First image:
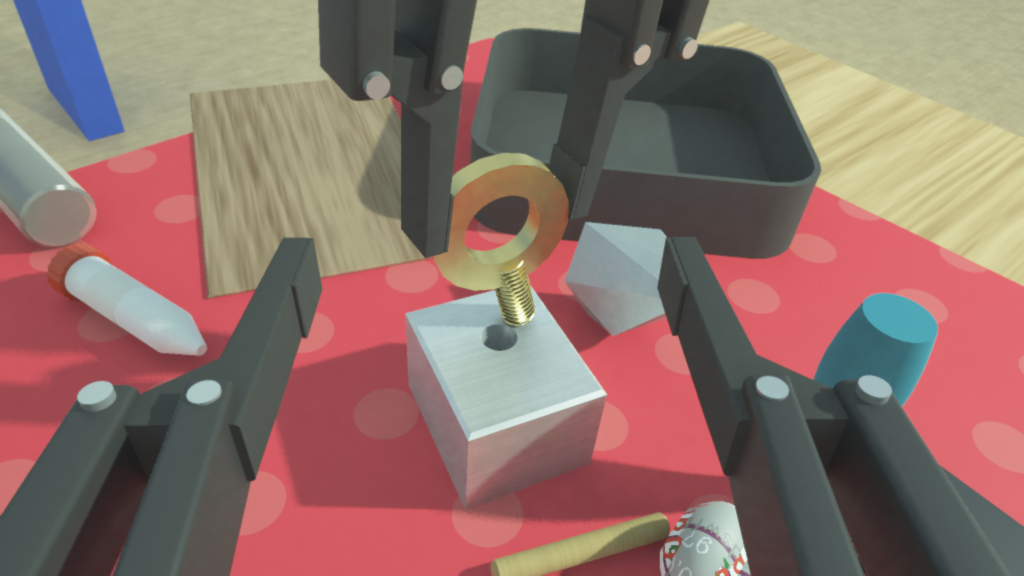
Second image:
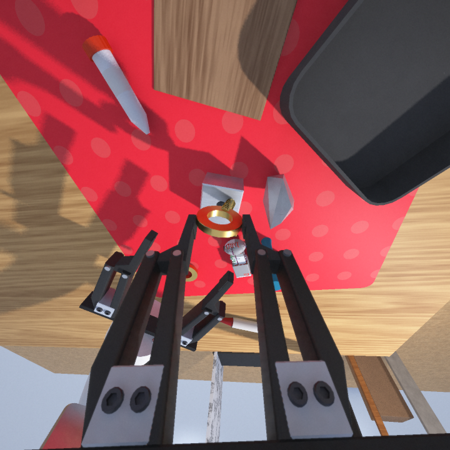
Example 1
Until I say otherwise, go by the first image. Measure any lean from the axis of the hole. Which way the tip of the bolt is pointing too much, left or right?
It points too much to the right.
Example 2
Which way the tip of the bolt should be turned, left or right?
It should be turned to the left.
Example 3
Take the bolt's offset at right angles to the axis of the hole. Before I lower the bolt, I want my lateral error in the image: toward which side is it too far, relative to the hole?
The right.
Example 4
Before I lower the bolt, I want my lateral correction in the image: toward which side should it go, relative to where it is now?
The left.
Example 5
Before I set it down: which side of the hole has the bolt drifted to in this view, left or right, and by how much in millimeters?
Right, 4.9 millimeters
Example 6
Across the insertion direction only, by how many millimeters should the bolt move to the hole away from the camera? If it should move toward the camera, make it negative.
-9.0 mm
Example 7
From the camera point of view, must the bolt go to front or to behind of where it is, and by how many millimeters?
To front, 9.0 mm
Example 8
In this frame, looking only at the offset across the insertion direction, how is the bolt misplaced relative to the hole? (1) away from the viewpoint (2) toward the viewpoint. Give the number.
1
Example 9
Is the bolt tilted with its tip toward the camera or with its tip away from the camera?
It's tilted 6° with its tip away from the camera.
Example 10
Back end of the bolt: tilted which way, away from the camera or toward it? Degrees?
Toward the camera, 6°
